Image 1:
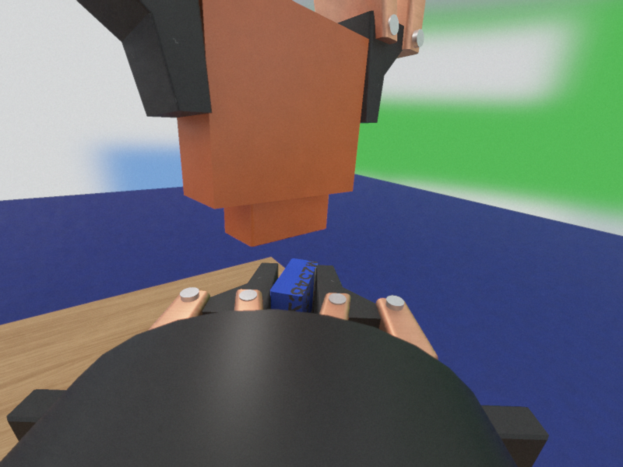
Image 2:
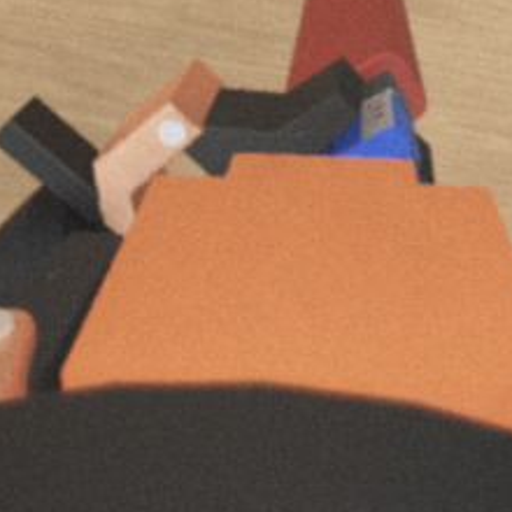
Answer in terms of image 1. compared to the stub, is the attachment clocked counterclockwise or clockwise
clockwise
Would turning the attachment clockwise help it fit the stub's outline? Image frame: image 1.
No.
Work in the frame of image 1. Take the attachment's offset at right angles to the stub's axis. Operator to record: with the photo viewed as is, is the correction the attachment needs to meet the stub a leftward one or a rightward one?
Rightward
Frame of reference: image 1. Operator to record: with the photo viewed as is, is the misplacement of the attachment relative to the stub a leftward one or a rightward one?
Leftward
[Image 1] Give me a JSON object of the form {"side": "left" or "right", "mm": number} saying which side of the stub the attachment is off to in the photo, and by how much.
{"side": "left", "mm": 5.8}
